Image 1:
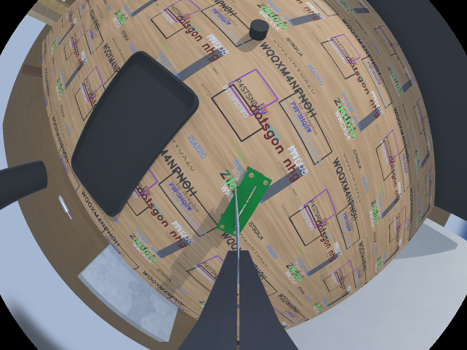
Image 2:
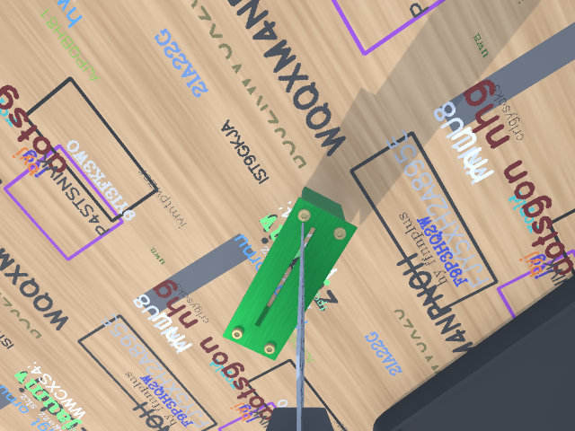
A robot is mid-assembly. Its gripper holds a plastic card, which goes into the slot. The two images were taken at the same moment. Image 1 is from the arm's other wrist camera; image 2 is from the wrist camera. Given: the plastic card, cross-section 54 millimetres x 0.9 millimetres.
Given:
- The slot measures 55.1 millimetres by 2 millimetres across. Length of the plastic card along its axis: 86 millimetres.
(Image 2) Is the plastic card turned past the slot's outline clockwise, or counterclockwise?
counterclockwise
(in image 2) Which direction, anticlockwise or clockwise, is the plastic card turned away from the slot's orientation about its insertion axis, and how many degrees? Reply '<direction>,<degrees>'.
anticlockwise,29
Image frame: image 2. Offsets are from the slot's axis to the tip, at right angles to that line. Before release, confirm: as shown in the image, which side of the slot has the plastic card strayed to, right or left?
Right
